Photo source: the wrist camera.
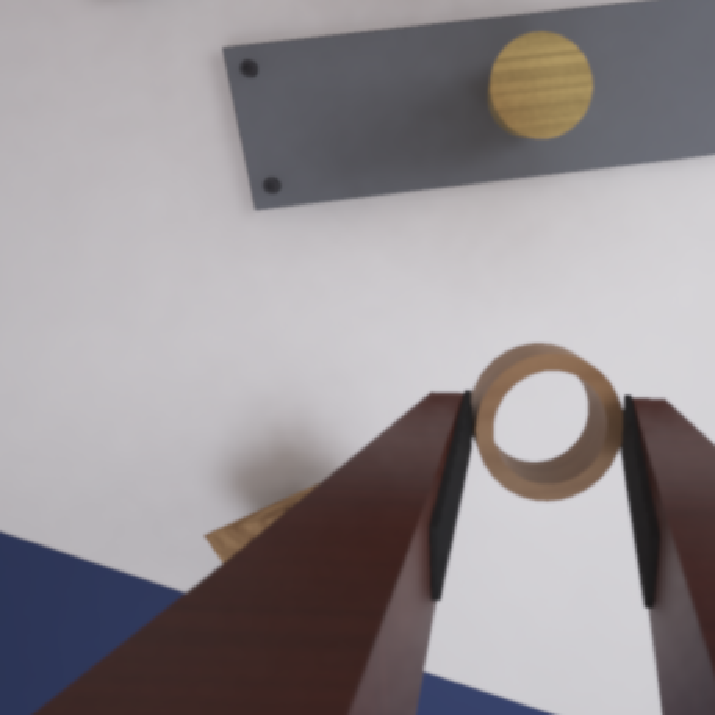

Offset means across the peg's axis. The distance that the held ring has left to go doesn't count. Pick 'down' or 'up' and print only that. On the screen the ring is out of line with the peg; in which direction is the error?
down
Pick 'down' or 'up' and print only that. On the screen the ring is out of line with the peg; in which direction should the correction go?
up
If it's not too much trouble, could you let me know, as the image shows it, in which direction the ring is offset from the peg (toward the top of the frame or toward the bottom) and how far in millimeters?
Toward the bottom of the frame, 58.9 mm
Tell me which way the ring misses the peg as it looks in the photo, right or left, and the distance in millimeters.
Left, 1.5 millimeters
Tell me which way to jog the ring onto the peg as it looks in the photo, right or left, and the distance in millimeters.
Right, 1.5 millimeters
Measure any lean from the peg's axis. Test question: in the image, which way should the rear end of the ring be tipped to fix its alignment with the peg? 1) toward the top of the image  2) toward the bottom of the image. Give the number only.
2
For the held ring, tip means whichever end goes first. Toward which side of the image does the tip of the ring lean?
Left
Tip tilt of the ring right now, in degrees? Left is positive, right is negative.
+6°
